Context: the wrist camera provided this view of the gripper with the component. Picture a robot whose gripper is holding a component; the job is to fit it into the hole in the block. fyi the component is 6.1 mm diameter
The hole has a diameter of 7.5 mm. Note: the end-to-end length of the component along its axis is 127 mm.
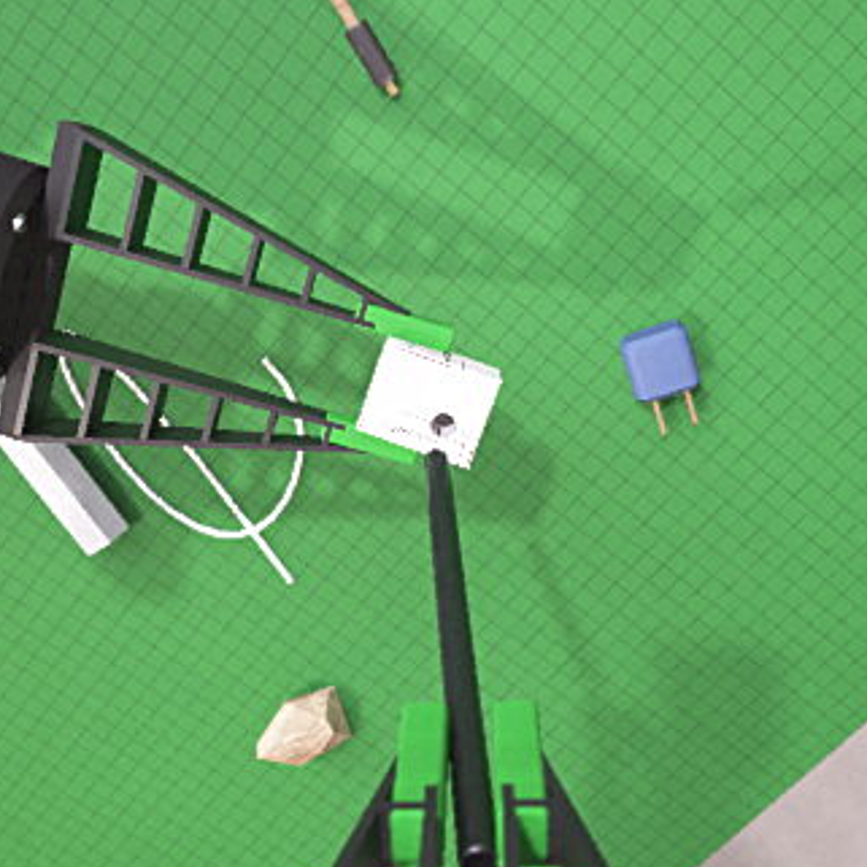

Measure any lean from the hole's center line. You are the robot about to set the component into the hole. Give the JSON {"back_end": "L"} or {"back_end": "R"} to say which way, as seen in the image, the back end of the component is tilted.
{"back_end": "R"}
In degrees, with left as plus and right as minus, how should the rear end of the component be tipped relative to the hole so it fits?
+5°
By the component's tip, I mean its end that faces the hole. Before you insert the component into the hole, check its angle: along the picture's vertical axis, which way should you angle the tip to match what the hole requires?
Down
